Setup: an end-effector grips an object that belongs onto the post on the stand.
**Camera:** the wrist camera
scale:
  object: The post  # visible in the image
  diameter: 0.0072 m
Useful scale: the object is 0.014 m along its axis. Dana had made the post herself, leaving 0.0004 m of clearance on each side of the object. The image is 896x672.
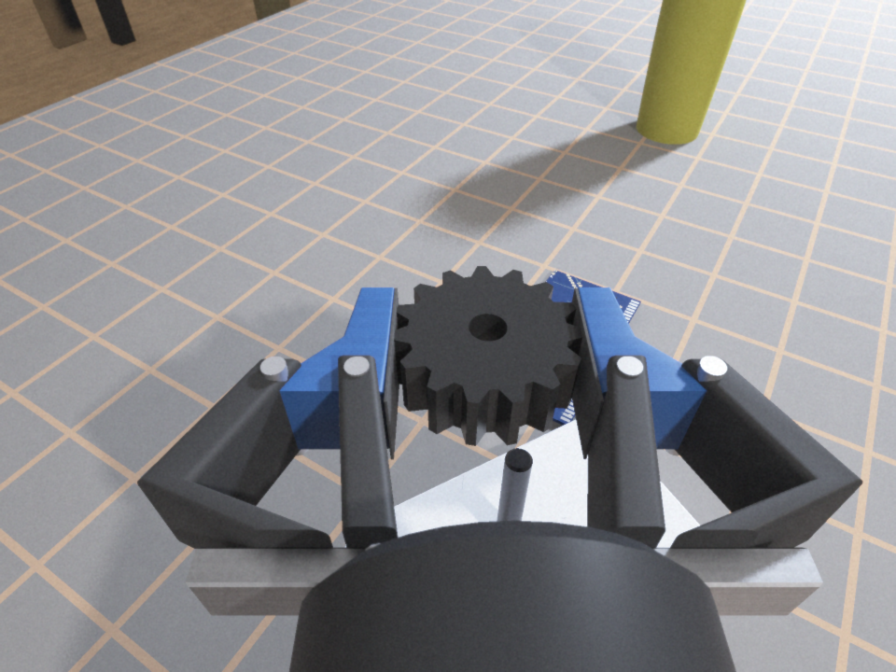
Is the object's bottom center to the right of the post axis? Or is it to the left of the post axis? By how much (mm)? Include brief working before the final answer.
Bottom at (484, 371), post at (519, 458)
Gap along the axis ≈ 29.4 mm
Pushed straight on, it lands at (479, 446)
Its miss has a component of 40.9 px to the left
Scale that way ≈ 3.94 px/mm
Offset = 40.9 / 3.94 = 10.4 mm
=> left, 10.4 mm

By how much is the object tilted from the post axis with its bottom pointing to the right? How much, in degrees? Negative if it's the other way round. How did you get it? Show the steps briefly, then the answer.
Bottom at (484, 371)
10 mm back along its center line: (486, 339)
If it were straight, that would be at (486, 339)
The difference has a component of 0.1 px to the right
At about 4.78 px/mm, that's 0.1 / 4.78 = 0.0 mm
Its tail end leans asin(0.0 / 10) = 0° that way
=> 0

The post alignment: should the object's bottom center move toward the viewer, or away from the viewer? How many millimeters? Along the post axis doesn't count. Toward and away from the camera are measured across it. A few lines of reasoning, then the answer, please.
Bottom at (484, 371), post at (519, 458)
Gap along the axis ≈ 29.4 mm
Pushed straight on, it lands at (479, 446)
Its miss has a component of 7.0 px away from the viewer
Scale that way ≈ 3.32 px/mm
Offset = 7.0 / 3.32 = 2.1 mm
=> toward, 2.1 mm
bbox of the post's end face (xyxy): [507, 449, 530, 468]
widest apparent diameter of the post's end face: 23 px
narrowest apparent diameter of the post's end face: 19 px
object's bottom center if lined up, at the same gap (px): (531, 384)
